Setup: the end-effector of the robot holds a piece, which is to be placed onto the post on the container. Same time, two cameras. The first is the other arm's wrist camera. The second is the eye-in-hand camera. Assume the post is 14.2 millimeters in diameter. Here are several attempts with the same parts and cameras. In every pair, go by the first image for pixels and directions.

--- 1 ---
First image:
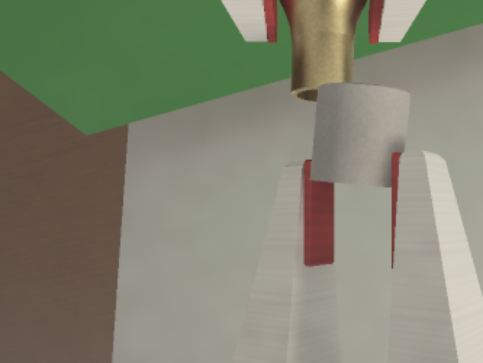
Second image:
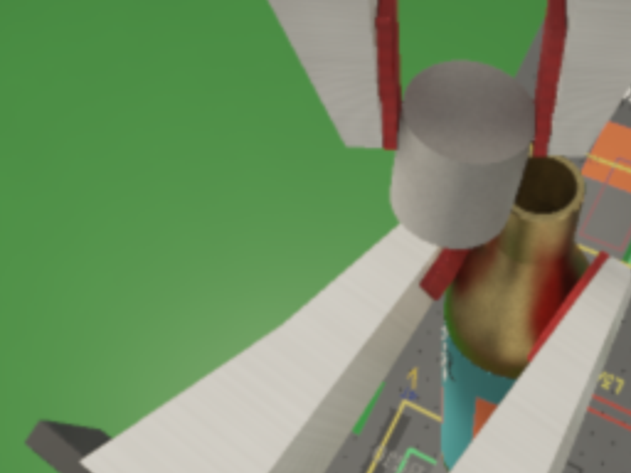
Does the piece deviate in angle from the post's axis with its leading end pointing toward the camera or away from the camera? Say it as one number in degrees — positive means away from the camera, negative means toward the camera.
-6
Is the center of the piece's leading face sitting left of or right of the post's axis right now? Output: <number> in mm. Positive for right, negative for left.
8.9
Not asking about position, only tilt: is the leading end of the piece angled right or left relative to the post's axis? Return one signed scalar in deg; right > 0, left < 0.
5
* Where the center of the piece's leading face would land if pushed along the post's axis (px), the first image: [364, 80]
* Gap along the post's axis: 2.1 mm

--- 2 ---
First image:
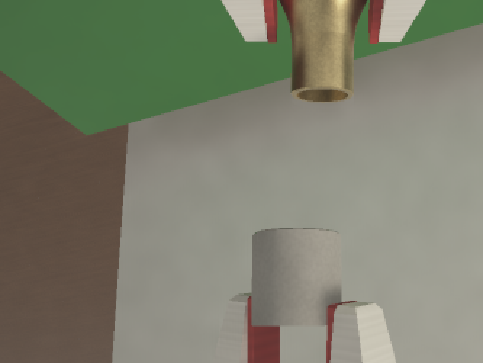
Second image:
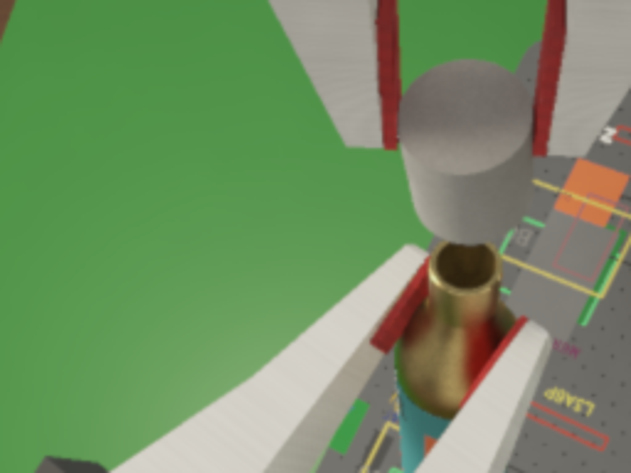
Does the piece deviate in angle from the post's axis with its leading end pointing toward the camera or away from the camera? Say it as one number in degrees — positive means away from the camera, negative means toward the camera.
9
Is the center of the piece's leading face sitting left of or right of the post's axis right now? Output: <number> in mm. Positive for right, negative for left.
-5.3
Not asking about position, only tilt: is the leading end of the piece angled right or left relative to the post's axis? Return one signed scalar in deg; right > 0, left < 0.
-1
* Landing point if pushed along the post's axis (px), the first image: [298, 87]
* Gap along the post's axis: 31.2 mm

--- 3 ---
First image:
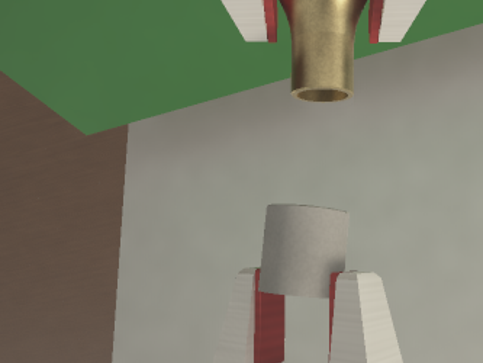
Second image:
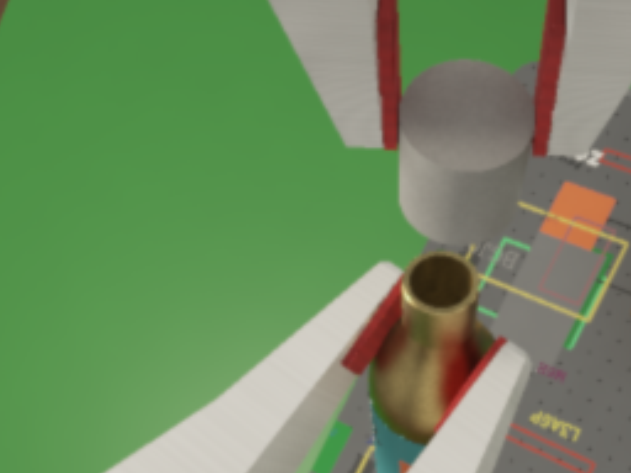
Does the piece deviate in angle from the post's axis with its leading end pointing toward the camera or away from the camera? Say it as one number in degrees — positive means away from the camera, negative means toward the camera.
4
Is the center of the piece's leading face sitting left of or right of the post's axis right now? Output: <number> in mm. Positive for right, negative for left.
-3.0
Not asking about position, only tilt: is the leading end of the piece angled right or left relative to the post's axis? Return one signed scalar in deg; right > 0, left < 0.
5
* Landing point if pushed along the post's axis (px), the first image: [309, 95]
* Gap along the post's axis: 25.8 mm

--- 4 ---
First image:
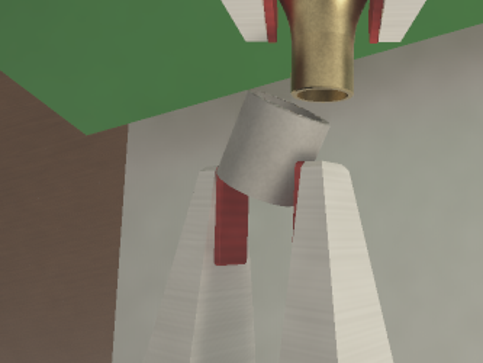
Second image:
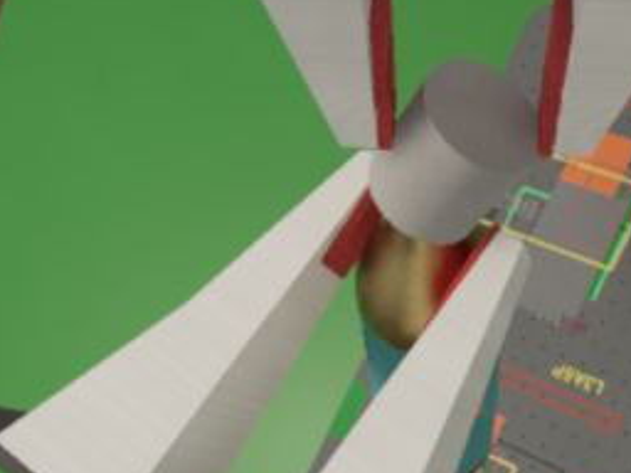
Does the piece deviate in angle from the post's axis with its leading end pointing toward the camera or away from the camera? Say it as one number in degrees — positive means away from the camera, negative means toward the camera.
-18
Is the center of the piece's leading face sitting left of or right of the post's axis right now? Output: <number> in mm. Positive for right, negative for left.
-7.0
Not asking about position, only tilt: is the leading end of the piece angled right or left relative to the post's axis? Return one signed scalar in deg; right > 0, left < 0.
23
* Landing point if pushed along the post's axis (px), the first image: [290, 85]
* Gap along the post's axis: 4.4 mm

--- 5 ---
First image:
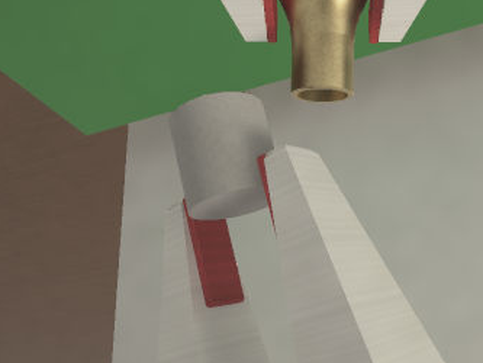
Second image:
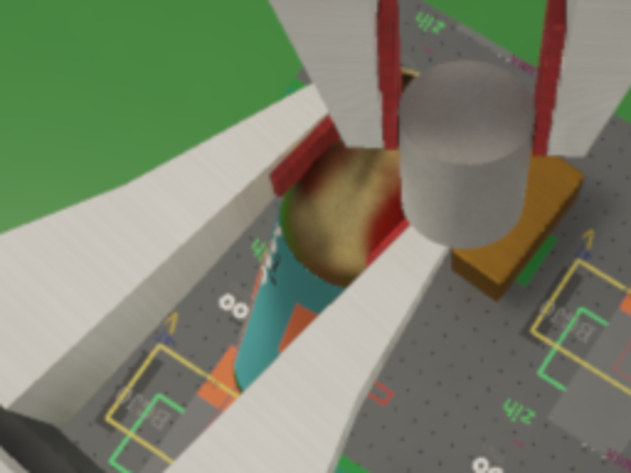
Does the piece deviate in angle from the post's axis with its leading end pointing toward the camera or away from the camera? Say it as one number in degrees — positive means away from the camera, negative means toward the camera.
12
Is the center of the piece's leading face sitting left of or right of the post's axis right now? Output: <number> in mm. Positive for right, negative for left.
-22.2
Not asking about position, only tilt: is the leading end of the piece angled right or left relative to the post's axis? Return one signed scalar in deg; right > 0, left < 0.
-14
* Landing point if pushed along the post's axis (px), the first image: [216, 75]
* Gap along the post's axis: 7.7 mm
